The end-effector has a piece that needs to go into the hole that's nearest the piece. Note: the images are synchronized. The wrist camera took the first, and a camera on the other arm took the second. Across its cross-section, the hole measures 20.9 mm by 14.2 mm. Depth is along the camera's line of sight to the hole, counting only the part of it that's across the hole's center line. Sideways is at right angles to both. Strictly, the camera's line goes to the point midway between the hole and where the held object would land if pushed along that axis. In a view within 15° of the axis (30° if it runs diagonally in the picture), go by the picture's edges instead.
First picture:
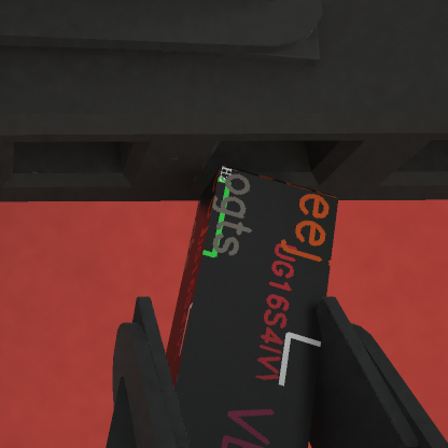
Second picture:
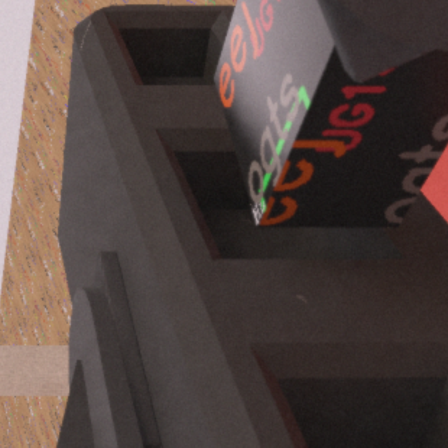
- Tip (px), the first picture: (265, 193)
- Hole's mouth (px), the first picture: (271, 165)
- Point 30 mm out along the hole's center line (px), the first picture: (303, 331)
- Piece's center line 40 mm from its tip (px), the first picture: (227, 415)
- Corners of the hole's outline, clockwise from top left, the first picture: (225, 146), (348, 146), (313, 181), (202, 182)
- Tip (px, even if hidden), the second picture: (296, 153)
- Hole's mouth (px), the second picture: (265, 186)
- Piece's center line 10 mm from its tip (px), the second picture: (326, 83)
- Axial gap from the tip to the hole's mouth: 4.8 mm
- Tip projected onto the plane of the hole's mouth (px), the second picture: (288, 192)
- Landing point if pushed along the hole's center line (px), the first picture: (261, 169)

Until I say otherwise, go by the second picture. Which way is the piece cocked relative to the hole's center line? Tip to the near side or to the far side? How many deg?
Far side, 16.7 degrees

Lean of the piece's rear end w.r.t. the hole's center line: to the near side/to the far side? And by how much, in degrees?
Near side, 16.7 degrees

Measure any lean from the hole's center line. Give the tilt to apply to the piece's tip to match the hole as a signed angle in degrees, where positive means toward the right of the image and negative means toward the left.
+6.9°

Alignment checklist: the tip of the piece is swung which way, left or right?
left

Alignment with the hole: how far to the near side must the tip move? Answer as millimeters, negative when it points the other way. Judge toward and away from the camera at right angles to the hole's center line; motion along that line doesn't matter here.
-0.2

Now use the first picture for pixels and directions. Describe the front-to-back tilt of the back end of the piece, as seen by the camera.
Leaning toward the camera
